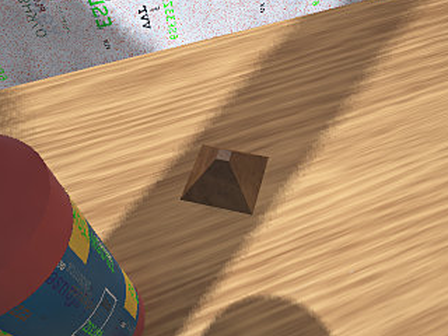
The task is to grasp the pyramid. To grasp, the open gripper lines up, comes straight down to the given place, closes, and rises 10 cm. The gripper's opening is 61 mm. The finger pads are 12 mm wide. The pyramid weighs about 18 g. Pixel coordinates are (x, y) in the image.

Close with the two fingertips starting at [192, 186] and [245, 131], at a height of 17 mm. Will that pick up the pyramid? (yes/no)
no
